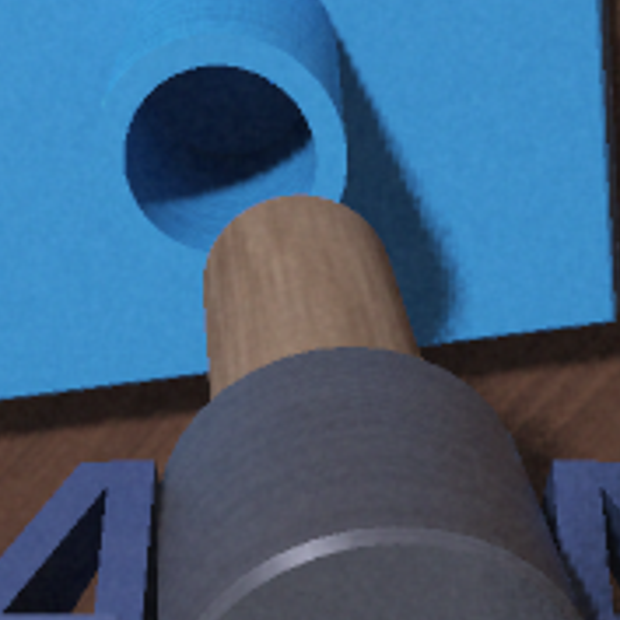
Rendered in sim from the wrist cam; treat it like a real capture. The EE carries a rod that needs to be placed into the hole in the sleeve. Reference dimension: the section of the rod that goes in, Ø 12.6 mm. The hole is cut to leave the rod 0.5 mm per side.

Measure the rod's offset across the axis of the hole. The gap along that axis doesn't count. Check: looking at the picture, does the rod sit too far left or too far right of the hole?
Too far right
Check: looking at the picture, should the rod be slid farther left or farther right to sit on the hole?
Farther left
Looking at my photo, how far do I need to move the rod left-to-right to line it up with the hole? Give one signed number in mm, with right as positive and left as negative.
-6 mm
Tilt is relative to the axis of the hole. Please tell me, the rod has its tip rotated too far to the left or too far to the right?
Too far to the left.
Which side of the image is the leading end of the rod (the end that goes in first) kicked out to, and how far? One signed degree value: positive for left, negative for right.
4°
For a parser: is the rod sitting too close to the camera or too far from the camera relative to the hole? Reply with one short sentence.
It is too far from the camera.
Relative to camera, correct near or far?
Near
